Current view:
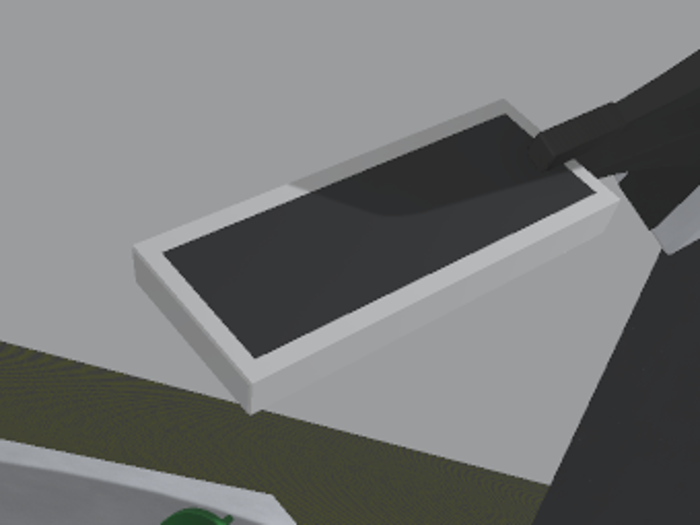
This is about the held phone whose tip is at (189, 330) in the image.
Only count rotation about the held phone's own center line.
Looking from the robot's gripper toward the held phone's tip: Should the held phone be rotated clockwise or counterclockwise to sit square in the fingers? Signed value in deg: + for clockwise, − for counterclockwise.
-15
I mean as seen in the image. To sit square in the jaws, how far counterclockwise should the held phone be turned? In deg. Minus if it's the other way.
-15
